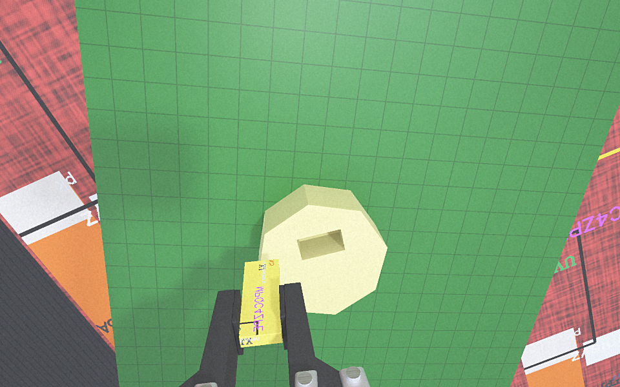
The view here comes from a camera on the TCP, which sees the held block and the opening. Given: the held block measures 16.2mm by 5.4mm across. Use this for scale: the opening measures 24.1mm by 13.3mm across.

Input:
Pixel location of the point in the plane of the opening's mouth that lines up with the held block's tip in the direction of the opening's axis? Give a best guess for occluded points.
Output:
(262, 246)
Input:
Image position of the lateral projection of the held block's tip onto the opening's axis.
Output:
(325, 263)
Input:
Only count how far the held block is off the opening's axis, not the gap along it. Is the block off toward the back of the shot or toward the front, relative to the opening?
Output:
Toward the front
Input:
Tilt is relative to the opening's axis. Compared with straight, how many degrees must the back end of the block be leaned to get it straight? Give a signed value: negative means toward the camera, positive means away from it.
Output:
-4°
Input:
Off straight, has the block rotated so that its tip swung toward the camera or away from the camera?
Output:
Toward the camera
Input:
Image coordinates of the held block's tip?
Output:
(262, 264)
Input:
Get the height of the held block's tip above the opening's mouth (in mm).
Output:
17.8 mm
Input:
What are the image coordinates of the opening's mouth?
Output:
(321, 244)
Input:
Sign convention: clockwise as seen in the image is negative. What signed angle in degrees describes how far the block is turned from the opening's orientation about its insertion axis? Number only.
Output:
-9
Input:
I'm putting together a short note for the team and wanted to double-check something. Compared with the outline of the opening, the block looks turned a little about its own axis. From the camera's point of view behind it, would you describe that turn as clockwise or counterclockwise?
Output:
Clockwise
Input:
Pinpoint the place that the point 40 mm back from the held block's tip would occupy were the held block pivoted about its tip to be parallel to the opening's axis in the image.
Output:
(261, 320)
